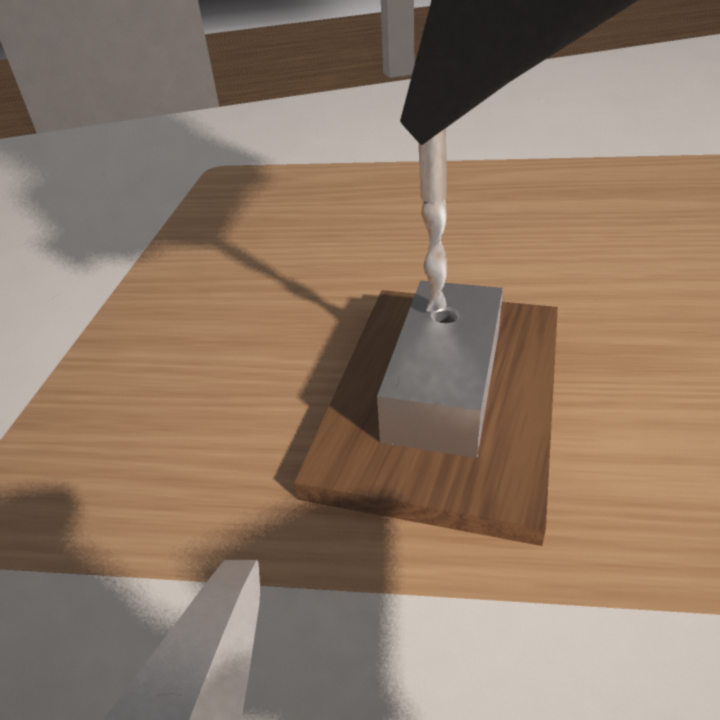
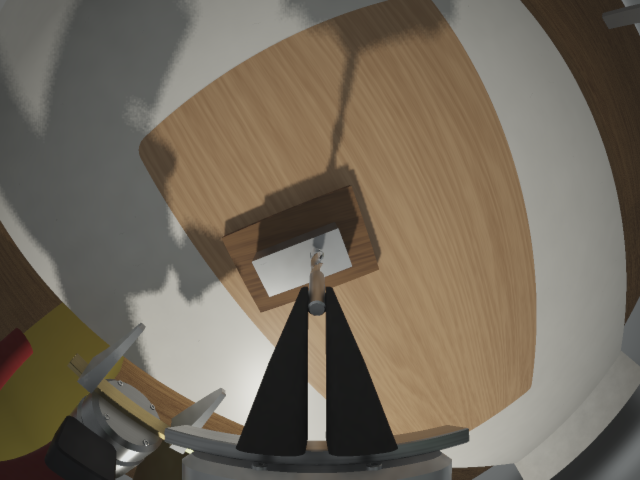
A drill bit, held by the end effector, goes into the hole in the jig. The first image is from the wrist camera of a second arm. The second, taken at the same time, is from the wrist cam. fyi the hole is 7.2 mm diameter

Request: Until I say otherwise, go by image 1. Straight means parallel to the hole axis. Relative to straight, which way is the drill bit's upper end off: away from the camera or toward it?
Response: Its upper end is off toward the camera.

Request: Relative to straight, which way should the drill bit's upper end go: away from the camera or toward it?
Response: Its upper end should go away from the camera.

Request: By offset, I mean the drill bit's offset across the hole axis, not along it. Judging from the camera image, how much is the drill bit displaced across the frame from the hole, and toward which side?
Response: 2.8 mm toward the left

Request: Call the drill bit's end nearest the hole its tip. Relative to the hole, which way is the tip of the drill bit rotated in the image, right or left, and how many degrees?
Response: Right, 2 degrees

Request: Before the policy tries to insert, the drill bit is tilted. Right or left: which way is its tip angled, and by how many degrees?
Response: Right, 2 degrees

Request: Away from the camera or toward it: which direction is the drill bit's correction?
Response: Toward the camera.

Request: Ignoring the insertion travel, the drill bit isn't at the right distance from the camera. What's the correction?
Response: Bring it closer to the camera.

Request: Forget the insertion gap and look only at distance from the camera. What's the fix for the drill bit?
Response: Move it toward the camera.
